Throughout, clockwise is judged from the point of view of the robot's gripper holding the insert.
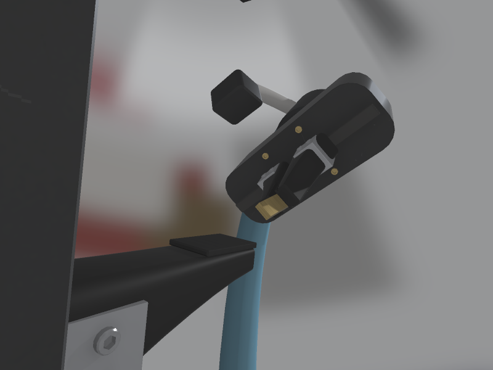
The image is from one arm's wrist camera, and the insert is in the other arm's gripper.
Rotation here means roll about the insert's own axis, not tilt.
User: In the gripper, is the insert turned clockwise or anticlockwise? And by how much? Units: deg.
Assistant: 9 deg clockwise
